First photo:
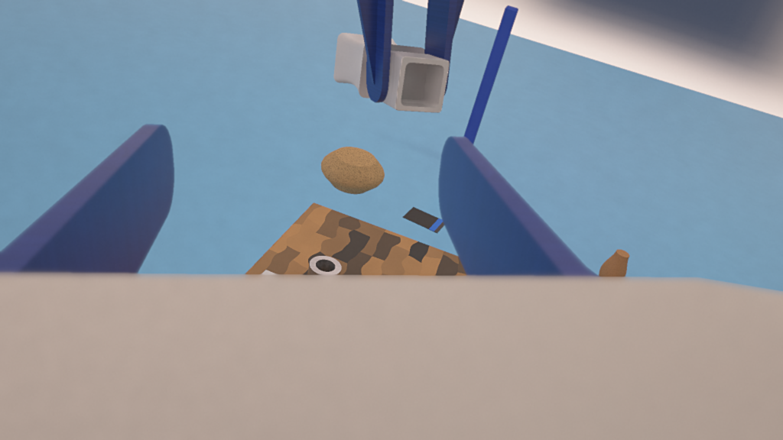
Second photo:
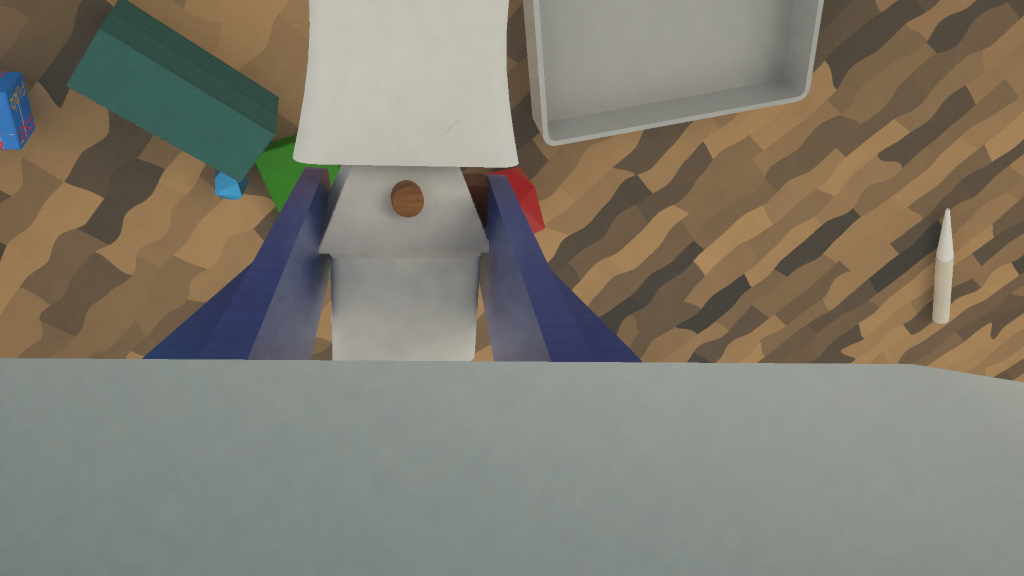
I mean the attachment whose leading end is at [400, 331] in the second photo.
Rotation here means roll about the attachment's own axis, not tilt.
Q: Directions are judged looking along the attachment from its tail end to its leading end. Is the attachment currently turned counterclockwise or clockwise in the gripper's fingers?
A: Counterclockwise
